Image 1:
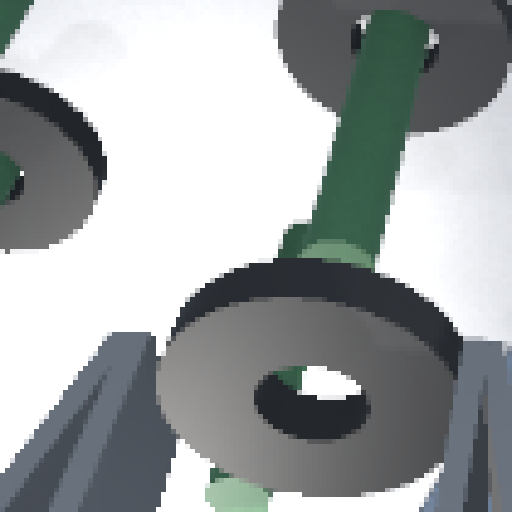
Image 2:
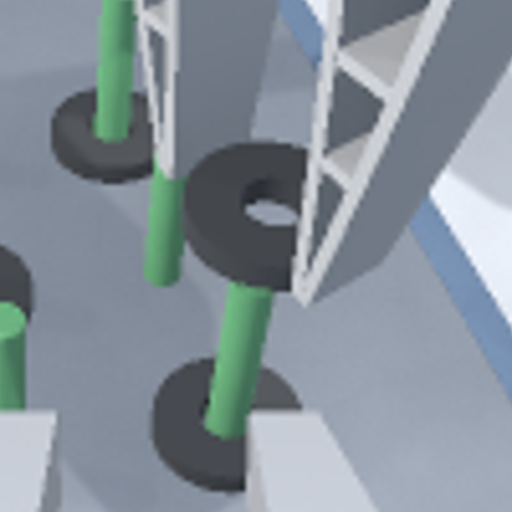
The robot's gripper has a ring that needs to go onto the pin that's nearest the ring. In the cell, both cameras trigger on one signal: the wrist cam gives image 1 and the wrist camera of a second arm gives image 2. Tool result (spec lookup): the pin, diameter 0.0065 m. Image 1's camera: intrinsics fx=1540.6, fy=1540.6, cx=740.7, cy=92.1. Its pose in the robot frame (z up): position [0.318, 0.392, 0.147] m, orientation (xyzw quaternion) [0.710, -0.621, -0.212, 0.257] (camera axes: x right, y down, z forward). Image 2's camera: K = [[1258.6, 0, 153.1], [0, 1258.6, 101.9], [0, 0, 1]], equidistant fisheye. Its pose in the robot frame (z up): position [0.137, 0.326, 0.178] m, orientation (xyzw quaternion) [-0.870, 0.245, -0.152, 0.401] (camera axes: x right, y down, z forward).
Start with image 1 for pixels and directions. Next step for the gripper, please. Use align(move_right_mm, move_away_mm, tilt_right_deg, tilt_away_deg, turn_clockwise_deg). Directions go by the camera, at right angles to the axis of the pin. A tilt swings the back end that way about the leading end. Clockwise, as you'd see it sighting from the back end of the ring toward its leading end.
align(-0.8, 0.5, 0, 0, 0)
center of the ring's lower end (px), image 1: (323, 360)
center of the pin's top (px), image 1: (336, 267)
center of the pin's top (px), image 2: (254, 277)
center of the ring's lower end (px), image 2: (270, 226)
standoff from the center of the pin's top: 10.7 mm
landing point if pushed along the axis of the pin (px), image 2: (260, 280)
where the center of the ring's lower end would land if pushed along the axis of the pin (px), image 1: (347, 266)
